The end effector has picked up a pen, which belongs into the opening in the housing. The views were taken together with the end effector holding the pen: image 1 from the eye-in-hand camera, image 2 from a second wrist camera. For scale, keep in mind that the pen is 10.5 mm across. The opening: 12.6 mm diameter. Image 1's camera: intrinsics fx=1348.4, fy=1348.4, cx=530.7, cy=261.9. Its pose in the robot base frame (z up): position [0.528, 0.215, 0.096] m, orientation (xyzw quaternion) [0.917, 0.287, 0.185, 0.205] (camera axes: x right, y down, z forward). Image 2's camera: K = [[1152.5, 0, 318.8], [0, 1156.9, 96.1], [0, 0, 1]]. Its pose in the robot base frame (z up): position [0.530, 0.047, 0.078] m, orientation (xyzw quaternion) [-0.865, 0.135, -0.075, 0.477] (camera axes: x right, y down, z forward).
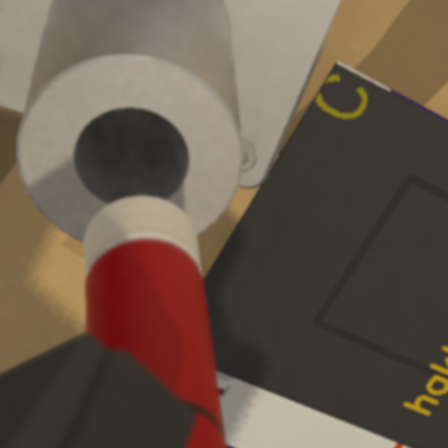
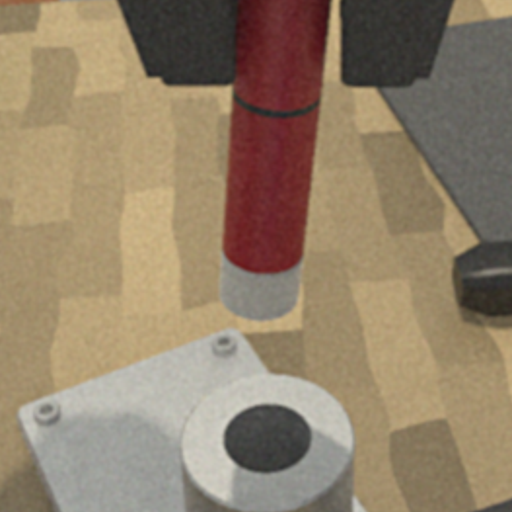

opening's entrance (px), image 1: (132, 159)
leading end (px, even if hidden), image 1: (140, 237)
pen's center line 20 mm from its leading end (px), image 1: (150, 360)
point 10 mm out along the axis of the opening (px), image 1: (129, 198)
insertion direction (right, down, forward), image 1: [-0.22, -0.48, 0.85]
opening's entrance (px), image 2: (267, 437)
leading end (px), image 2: (258, 298)
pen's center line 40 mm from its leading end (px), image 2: (282, 31)
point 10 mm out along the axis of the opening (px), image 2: (265, 386)
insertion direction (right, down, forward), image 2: [0.00, 0.85, 0.53]
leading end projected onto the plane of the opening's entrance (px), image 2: (262, 422)
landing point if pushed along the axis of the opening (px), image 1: (145, 140)
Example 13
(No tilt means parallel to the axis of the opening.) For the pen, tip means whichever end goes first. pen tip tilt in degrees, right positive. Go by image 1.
-4
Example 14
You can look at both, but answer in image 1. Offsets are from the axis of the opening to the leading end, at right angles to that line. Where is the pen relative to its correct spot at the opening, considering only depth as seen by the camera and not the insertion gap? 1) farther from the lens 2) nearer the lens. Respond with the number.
2
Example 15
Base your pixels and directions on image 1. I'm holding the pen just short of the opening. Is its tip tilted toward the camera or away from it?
Toward the camera.
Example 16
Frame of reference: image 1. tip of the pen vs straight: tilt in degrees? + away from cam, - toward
-4°
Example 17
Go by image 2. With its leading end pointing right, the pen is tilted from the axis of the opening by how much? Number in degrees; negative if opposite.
-5
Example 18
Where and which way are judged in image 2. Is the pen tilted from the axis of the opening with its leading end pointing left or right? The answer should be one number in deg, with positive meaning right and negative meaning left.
-5
